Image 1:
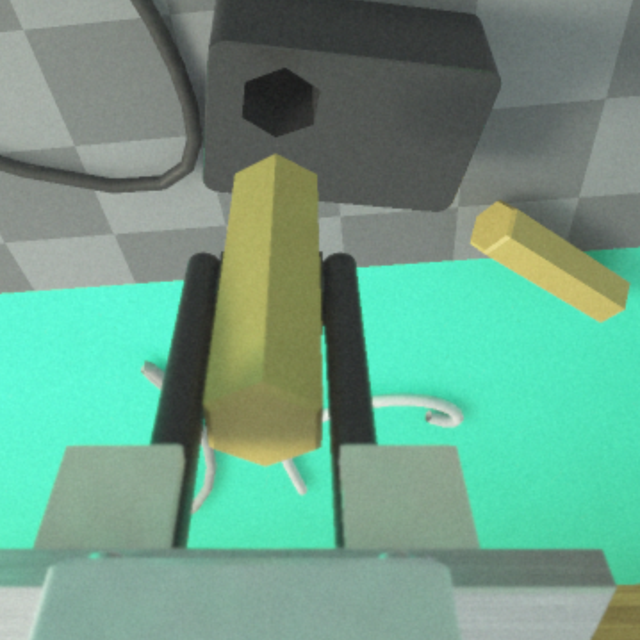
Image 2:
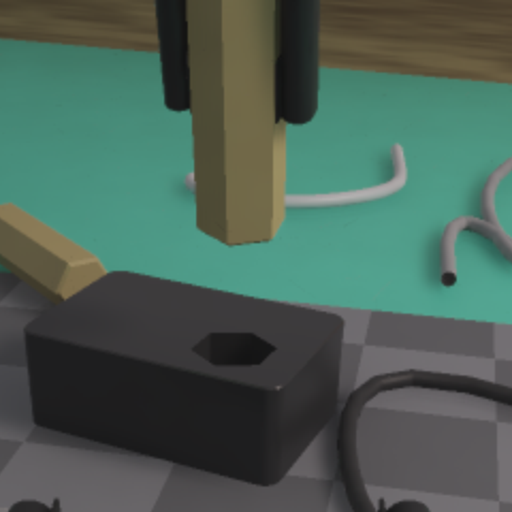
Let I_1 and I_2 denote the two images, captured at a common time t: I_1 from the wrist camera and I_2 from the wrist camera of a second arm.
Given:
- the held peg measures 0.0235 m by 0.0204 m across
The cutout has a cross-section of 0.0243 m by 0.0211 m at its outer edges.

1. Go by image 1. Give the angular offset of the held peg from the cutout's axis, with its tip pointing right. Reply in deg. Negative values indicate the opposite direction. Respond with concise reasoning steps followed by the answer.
Tip at (276, 191)
50 mm back along its center line: (269, 331)
If it were straight, that would be at (273, 356)
The difference has a component of 4.4 px left
At about 4.91 px/mm, that's 4.4 / 4.91 = 0.9 mm
Its tail end leans asin(0.9 / 50) = 1° that way, so its tip points right
Final answer: +1
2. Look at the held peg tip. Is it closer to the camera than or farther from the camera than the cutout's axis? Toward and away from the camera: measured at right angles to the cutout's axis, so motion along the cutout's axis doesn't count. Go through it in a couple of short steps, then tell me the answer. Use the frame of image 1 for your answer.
Image 1: tip at (276, 191), cutout at (280, 104)
Image 2: tip at (241, 227), cutout at (234, 348)
Let g be the gap along the axis, d the offset away from image 1's camera, and s the offset to the right in image 1
s ≈ -0.5 mm
In image 1 it looks 21.7 mm out along the axis: 0.59 g + 0.81 d = 21.7
In image 2 it looks 31.5 mm out along the axis: 0.9 g + 0.4 d + 0.14 s = 31.5
Solving: g = 34.3 mm, d = 1.8 mm
Final answer: farther
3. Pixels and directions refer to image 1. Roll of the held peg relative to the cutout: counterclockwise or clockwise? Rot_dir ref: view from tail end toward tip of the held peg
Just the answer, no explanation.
counterclockwise
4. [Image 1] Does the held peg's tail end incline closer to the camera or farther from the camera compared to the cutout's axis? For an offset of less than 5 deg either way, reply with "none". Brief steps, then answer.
Tip at (276, 191)
50 mm back along its center line: (269, 331)
If it were straight, that would be at (273, 356)
The difference has a component of 22.8 px closer to the camera
At about 2.78 px/mm, that's 22.8 / 2.78 = 8.2 mm
Its tail end leans asin(8.2 / 50) = 9° that way, so its tip points farther from the camera
Final answer: closer
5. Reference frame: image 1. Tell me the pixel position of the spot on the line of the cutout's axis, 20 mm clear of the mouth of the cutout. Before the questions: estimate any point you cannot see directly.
(279, 149)
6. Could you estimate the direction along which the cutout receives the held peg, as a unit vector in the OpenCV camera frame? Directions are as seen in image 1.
[0.00, -0.76, 0.65]
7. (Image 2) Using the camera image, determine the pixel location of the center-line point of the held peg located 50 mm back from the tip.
(238, 25)
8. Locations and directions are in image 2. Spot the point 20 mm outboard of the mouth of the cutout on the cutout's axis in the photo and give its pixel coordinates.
(235, 280)
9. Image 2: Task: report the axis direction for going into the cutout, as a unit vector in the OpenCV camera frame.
[-0.03, 0.82, 0.57]
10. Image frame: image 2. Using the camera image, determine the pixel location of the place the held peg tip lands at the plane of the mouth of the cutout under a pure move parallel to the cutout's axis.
(238, 346)
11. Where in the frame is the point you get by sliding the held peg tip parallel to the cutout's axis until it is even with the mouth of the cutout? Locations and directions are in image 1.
(278, 109)
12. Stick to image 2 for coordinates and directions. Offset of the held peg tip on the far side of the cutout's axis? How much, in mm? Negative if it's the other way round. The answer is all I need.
+1.7
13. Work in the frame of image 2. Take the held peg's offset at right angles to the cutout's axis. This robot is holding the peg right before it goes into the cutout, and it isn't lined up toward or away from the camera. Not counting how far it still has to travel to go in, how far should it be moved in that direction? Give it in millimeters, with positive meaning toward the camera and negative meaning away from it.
+1.7 mm
